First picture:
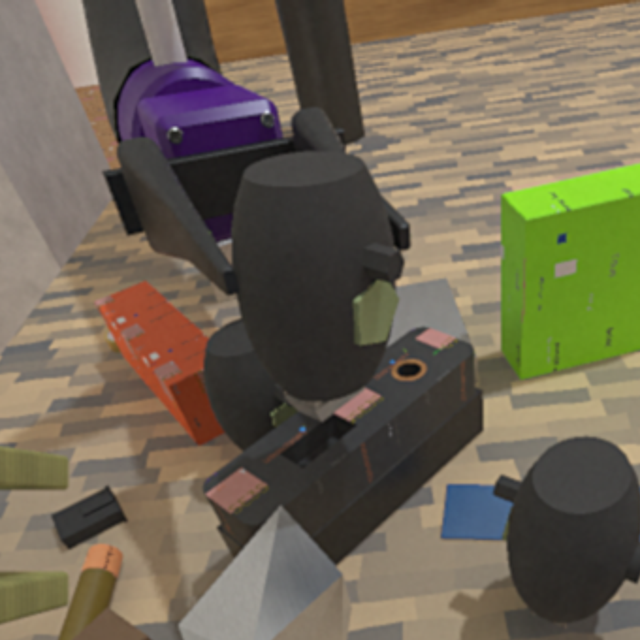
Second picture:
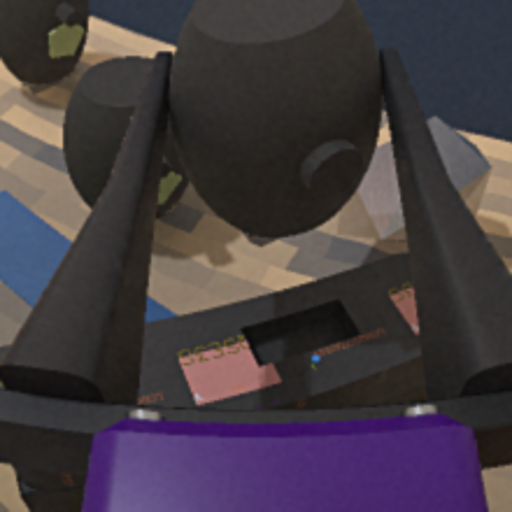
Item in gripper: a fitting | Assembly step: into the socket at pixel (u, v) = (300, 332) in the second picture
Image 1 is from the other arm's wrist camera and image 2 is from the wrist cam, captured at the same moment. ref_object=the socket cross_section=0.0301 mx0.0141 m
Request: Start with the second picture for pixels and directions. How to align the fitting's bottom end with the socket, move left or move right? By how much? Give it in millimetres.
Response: 7.3 mm right
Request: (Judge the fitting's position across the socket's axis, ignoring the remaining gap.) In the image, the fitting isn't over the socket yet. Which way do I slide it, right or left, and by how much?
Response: Right, 7.3 mm
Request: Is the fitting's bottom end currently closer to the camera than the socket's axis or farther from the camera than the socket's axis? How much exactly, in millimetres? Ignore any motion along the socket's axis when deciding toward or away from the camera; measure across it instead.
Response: 17.9 mm farther
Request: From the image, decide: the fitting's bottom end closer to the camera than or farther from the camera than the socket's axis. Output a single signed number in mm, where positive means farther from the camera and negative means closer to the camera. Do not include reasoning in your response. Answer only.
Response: 17.9
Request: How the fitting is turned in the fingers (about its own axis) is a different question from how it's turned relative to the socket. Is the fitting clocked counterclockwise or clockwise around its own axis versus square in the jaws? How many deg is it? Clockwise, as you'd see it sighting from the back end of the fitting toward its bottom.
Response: 29° counterclockwise
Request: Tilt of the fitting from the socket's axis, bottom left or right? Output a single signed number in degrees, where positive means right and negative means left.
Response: 7
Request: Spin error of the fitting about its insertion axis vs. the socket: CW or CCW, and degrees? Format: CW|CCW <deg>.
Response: CCW 7
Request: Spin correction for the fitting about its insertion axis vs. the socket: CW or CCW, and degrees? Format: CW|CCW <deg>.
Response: CW 7
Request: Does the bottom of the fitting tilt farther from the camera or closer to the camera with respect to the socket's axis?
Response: Farther
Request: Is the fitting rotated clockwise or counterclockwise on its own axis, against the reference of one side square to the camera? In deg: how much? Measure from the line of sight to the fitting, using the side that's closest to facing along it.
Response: 26° counterclockwise
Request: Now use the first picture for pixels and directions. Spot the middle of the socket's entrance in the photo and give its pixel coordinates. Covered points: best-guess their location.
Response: (319, 439)
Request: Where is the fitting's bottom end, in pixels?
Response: (332, 401)
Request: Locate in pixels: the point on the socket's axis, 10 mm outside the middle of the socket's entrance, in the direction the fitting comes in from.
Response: (313, 419)
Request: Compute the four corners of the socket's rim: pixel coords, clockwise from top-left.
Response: (279, 454), (334, 412), (357, 425), (302, 468)
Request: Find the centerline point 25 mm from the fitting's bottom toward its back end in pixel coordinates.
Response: (324, 333)
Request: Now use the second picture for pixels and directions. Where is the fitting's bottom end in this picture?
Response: (289, 218)
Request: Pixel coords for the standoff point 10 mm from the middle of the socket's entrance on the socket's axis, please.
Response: (304, 313)
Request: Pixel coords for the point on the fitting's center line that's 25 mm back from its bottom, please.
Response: (283, 155)
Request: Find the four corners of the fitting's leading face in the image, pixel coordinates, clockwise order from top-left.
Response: (243, 223), (314, 191), (334, 213), (261, 247)
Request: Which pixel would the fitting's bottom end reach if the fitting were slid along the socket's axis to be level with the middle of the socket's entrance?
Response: (281, 281)
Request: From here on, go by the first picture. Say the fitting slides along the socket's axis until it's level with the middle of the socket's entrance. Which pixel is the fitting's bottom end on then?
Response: (348, 462)
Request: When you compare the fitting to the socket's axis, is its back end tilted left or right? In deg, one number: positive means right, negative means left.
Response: 7
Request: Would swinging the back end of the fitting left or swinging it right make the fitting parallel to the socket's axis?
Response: Left
